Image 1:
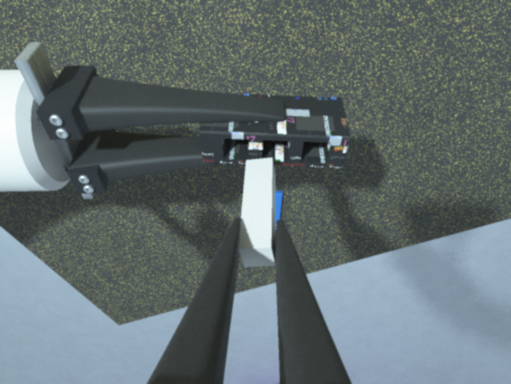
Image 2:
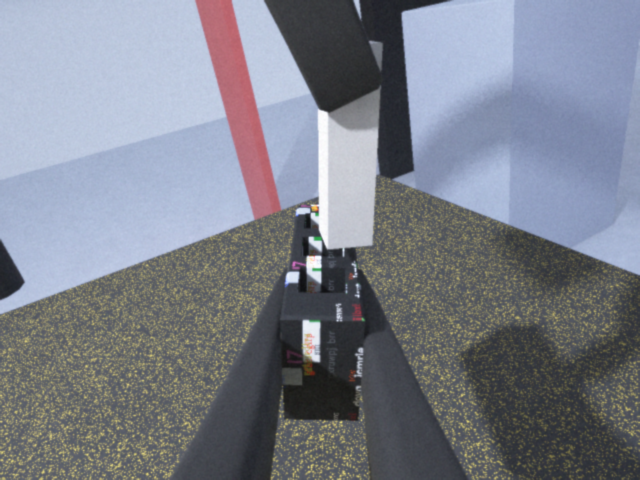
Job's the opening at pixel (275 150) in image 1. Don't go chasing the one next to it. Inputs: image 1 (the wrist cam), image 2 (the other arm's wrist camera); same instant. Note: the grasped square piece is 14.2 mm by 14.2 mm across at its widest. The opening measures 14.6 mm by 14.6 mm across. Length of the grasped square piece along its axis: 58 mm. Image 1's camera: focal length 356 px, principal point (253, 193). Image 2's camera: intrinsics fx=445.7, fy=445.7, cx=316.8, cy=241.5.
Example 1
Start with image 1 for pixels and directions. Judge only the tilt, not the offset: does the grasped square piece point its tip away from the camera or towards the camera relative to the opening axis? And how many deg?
1 degree away

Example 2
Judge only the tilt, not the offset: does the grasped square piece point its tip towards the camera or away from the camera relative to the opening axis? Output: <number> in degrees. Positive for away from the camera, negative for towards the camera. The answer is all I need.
1

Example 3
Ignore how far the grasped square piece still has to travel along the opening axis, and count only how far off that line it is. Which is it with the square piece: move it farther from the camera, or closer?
Move it closer to the camera, 6.9 mm.

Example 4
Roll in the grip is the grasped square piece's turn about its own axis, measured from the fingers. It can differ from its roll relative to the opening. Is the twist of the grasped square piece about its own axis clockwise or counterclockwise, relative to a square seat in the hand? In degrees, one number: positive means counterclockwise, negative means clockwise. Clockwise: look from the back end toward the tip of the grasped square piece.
11

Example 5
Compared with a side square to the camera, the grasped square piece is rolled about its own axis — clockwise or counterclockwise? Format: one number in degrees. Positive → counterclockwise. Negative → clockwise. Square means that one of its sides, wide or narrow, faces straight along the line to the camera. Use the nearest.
11

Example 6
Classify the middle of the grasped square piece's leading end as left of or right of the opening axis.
Left

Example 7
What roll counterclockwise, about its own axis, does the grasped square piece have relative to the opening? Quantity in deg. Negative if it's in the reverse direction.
11

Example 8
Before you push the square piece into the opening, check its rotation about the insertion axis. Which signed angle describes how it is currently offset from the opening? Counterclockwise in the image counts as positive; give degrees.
+11°
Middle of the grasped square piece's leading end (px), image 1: (261, 168)
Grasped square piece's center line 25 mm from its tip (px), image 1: (259, 202)
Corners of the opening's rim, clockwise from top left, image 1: (262, 139), (289, 140), (287, 161), (261, 160)
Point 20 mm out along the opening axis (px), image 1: (275, 176)
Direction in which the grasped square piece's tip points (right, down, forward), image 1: [0.05, -0.73, 0.69]
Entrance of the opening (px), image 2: (322, 246)
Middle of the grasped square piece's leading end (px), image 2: (344, 237)
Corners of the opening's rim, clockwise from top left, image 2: (302, 236), (343, 237), (344, 256), (300, 256)
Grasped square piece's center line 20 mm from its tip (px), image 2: (346, 178)
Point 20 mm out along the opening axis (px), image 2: (323, 191)
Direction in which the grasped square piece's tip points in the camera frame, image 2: [0.01, 0.89, 0.45]
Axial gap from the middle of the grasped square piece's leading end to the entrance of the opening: 7.2 mm
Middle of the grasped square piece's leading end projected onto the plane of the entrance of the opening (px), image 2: (344, 256)
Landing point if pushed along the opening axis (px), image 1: (261, 159)

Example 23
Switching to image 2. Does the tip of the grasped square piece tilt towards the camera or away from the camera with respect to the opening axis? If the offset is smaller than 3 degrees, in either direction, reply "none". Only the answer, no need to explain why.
none
